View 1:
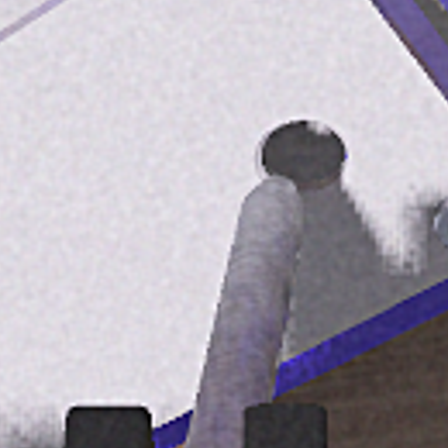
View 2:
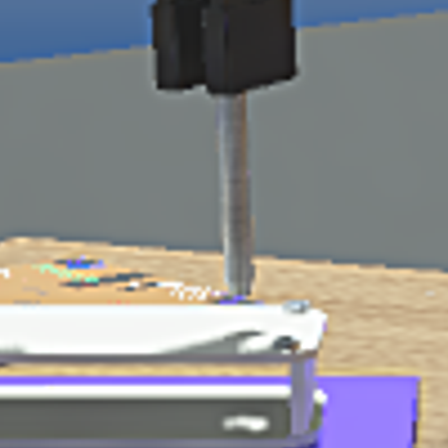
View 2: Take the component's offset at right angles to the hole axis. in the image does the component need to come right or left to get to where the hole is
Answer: right
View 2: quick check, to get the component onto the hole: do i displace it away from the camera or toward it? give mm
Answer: toward the camera, 2.5 mm
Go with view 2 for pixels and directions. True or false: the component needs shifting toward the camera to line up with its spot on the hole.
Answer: True
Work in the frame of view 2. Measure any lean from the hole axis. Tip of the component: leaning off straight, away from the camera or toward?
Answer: Toward
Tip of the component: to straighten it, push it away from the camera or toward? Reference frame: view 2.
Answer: Away
